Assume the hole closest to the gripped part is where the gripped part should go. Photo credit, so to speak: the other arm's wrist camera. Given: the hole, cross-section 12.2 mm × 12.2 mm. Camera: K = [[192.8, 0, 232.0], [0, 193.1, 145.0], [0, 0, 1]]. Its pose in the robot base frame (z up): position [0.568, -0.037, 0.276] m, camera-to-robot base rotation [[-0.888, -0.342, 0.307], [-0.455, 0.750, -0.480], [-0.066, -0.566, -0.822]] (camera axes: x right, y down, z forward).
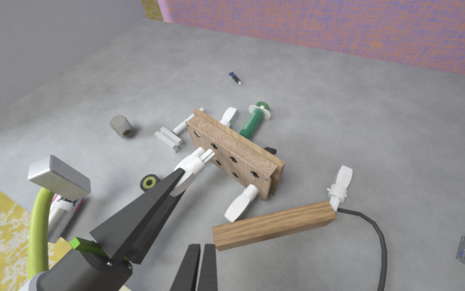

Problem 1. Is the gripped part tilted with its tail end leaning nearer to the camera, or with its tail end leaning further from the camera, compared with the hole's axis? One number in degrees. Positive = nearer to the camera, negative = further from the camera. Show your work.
If it were straight, the gripped part would be seen about 72° from end-on
It's seen about 83° from end-on
Its tail end leans 83 - 72 = 11° further from the camera, so its tip points nearer to the camera
Final answer: -11
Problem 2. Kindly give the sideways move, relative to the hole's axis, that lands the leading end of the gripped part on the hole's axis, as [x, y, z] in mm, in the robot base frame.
[4.0, -0.9, 0.4]
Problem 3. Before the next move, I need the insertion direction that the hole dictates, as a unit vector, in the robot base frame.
[-0.22, -0.97, 0.00]
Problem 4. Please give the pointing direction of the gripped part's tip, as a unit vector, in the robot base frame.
[-0.34, -0.93, 0.14]
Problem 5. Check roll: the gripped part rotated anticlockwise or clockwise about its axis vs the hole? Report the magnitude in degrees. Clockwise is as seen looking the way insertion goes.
Can't tell exactly from this view: somewhere between 32 degrees clockwise and 23 degrees anticlockwise. A closer look or another angle would help.
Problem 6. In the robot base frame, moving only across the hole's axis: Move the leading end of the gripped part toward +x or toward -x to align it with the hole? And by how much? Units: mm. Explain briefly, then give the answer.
Move toward the bottom of the picture ≈ -3.7 mm, along [-0.85, 0.19, -0.50]
Move further from the camera ≈ 1.7 mm, along [0.48, -0.11, -0.87]
x: -3.7 × -0.85 + 1.7 × 0.48 = 4.0 mm
Final answer: 4.0 mm +x
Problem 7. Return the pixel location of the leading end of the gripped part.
[212, 151]
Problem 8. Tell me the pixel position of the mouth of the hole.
[214, 146]
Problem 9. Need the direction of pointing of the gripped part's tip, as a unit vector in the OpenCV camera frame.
[0.72, -0.66, 0.22]
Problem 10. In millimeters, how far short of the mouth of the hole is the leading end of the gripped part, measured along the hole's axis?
7.3 mm
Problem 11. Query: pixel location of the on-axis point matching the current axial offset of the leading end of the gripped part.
[210, 150]
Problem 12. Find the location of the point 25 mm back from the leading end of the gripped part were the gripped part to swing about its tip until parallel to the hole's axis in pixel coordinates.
[198, 165]
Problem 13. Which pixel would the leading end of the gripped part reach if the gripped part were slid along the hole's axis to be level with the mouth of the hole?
[216, 148]
